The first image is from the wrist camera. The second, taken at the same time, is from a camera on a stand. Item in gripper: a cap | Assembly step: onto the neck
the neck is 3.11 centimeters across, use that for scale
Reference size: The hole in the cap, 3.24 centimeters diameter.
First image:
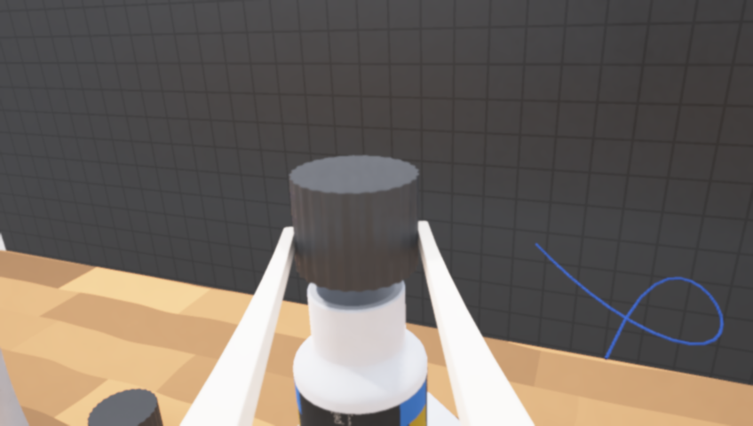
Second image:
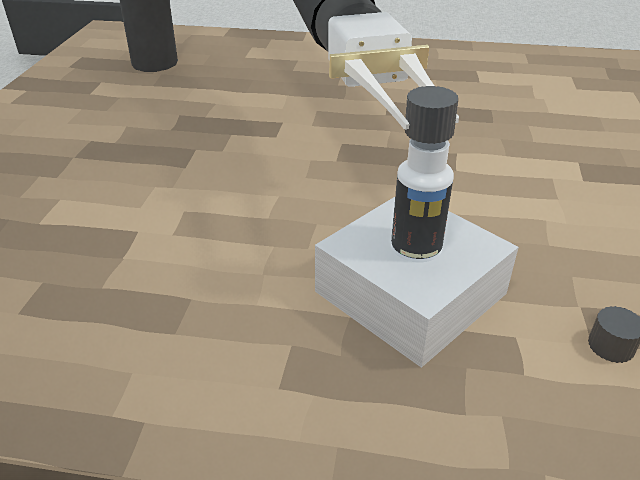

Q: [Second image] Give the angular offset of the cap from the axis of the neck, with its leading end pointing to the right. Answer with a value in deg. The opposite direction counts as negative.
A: 1
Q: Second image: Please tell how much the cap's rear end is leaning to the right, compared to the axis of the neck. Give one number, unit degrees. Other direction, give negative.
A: -1
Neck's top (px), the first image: x=356, y=285
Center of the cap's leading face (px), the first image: x=357, y=261
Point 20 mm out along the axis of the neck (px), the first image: x=352, y=227
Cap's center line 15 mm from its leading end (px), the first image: x=355, y=217
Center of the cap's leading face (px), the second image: x=429, y=131
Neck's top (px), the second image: x=429, y=142
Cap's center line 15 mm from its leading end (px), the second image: x=431, y=113
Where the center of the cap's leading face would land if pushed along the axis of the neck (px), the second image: x=427, y=141
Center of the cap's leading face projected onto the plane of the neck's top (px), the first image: x=358, y=286
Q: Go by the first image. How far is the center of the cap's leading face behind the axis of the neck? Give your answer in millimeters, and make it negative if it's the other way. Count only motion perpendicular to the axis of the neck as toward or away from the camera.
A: -1.0
